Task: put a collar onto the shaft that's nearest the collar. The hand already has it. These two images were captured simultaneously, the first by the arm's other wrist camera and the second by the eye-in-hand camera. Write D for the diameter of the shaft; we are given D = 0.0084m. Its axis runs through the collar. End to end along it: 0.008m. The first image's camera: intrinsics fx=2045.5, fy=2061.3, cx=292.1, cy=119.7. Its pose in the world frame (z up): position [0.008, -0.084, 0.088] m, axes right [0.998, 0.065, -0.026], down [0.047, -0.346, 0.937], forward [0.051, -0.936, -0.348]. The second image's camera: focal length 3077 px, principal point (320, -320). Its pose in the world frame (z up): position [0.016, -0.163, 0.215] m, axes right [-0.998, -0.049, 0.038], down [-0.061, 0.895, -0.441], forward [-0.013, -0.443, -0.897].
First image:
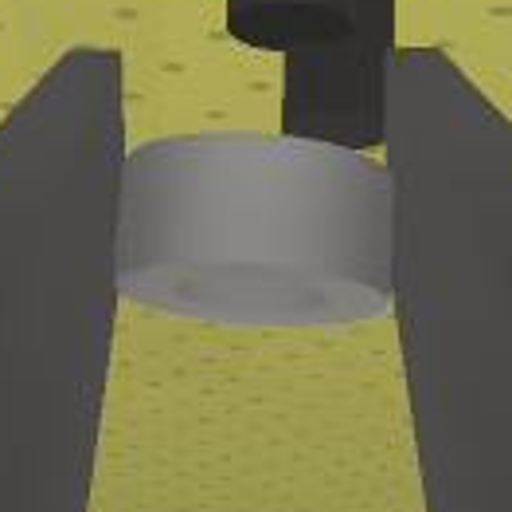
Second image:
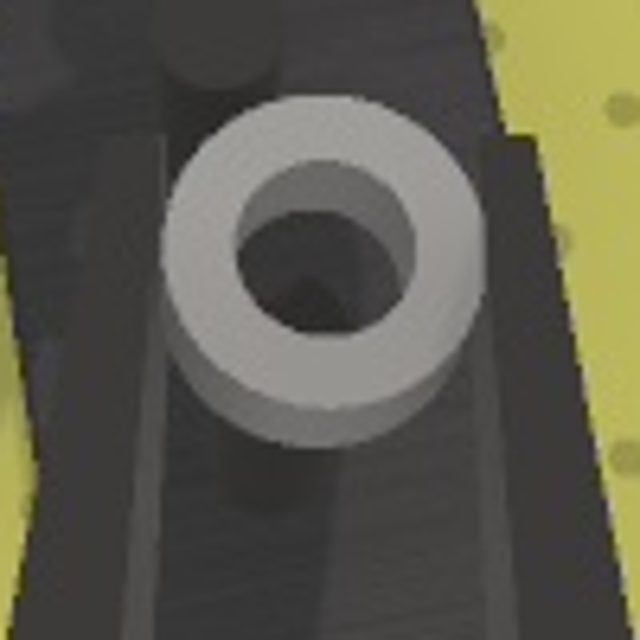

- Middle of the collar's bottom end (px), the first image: (259, 171)
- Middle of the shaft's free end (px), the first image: (289, 28)
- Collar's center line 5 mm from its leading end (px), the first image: (254, 248)
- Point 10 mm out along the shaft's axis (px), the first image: (285, 173)
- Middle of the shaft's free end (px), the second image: (279, 339)
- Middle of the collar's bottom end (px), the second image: (314, 294)
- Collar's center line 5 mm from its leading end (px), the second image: (321, 265)
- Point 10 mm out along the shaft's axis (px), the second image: (284, 295)
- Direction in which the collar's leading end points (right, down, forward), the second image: [-0.08, 0.48, 0.87]
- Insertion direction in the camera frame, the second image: [-0.04, 0.44, 0.90]
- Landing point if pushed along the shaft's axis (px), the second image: (308, 338)
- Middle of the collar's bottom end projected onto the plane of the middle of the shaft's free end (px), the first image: (264, 27)

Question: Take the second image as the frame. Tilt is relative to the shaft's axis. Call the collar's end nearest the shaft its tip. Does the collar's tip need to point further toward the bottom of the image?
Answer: No

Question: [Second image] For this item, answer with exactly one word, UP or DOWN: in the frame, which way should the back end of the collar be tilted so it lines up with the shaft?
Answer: DOWN

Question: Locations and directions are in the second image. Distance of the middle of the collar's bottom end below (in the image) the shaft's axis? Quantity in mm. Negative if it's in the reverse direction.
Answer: -0.1
